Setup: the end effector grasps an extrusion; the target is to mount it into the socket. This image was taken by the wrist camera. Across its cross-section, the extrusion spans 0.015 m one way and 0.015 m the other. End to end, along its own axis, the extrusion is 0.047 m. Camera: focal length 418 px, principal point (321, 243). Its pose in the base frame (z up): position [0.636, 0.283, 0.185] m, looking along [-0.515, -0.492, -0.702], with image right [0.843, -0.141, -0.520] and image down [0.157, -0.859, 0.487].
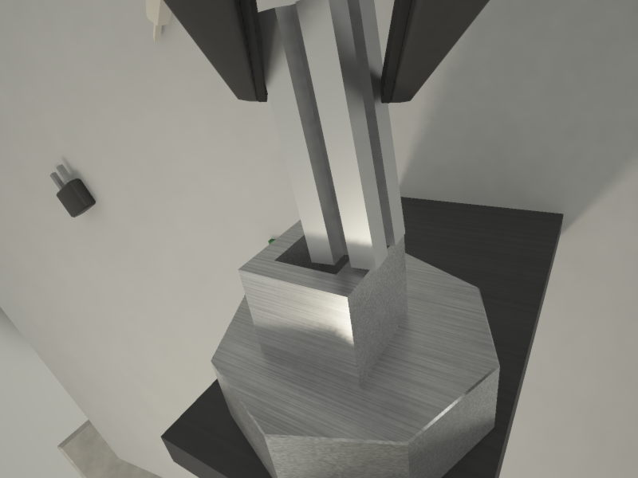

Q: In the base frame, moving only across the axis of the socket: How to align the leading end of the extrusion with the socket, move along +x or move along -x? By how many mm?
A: -x, 8.1 mm

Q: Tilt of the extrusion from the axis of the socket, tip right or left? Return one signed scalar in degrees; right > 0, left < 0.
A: 4

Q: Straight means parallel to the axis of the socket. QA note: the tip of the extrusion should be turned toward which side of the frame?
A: Left

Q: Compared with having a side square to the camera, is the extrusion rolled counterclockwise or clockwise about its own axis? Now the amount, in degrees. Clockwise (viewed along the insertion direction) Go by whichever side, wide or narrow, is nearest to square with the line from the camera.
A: clockwise, 32°

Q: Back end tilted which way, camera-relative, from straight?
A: Away from the camera.

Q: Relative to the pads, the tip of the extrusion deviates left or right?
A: right

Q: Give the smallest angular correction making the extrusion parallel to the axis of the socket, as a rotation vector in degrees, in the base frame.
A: [0, 0, -4]

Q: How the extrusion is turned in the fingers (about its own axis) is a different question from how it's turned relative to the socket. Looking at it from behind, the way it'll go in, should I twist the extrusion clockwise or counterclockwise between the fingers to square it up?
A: counterclockwise

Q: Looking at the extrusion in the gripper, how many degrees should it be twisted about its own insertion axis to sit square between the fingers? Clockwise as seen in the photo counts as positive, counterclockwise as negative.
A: -31°

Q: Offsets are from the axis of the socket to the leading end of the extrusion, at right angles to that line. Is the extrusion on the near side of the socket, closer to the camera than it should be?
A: Yes

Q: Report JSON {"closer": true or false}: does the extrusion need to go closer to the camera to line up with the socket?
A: {"closer": false}

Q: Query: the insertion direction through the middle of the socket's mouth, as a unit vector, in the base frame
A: [0.00, -1.00, 0.00]
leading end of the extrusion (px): (359, 247)
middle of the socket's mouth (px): (323, 248)
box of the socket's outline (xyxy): [274, 227, 370, 274]
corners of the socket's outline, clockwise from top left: (274, 260), (312, 227), (370, 237), (336, 274)
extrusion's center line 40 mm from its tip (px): (319, 44)
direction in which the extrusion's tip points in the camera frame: [0.21, 0.87, 0.46]
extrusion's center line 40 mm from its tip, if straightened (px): (335, 41)
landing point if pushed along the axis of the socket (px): (359, 250)
